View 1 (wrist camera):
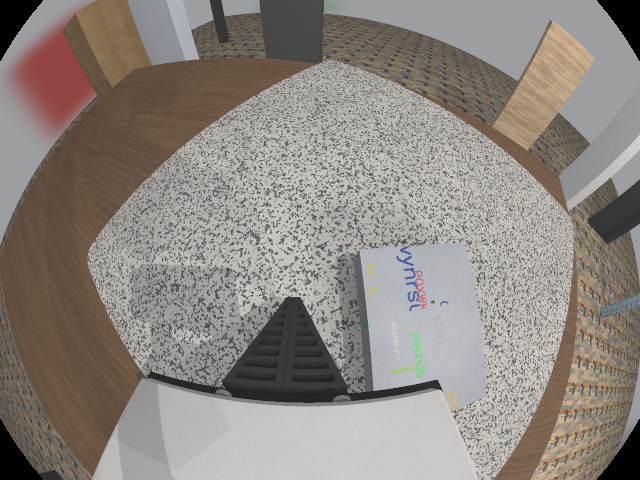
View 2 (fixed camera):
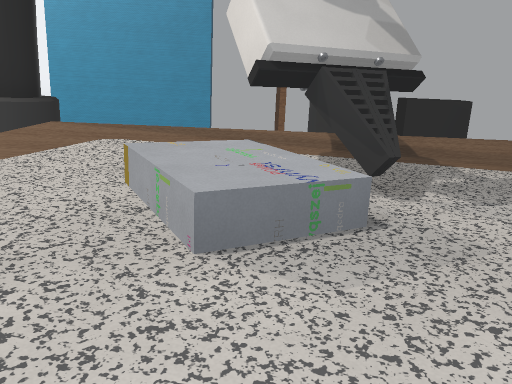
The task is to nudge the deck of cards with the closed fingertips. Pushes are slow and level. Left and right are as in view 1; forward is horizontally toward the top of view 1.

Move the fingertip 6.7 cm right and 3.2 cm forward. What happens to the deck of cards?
It slides, and turns clockwise by about 35° (seen from above).

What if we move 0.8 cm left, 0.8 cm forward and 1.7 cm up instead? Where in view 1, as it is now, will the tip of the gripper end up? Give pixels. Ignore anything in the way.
[274, 287]
